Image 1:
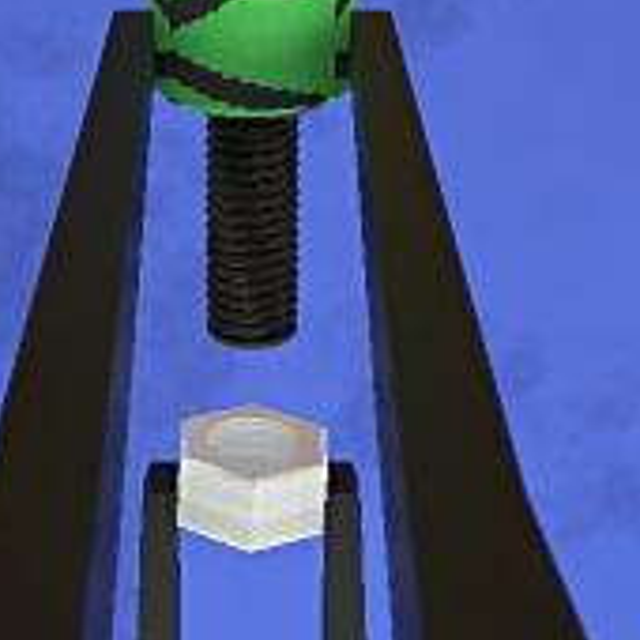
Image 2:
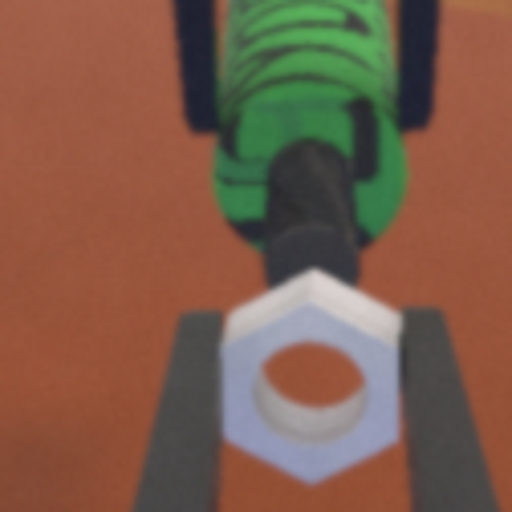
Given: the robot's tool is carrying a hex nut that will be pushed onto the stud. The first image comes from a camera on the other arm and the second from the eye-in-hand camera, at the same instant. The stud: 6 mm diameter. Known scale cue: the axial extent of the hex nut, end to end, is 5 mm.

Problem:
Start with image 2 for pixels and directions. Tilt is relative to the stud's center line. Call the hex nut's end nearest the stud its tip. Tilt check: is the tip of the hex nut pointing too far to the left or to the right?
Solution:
right
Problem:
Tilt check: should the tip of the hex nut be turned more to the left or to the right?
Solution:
left
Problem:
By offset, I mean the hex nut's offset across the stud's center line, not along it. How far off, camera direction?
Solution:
2 mm too far from the camera.
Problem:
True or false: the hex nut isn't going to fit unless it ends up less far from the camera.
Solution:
True
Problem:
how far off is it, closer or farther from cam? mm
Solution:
farther, 2 mm
